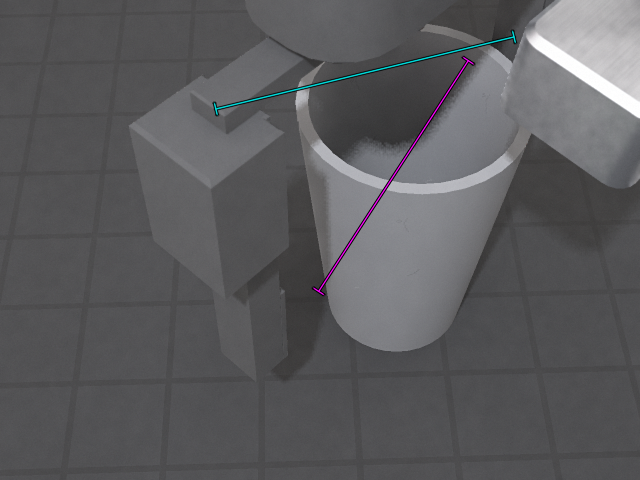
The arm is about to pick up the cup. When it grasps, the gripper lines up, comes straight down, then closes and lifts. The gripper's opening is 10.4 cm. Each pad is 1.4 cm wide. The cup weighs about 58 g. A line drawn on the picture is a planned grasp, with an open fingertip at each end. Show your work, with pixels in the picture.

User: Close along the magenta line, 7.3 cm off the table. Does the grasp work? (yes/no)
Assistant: Open fingertips: (318, 291) and (468, 60)
Way in: clear.
The fingers overlap it by 2.5 cm from their tips.
Width at the pads: 6.6 cm
Once gripped, the pads press on it head-on.
Weight: about 58 g
Center of mass: (402, 213), 0.1 cm horizontally from the middle of where it's gripped
The pads can hold that.
Answer: yes
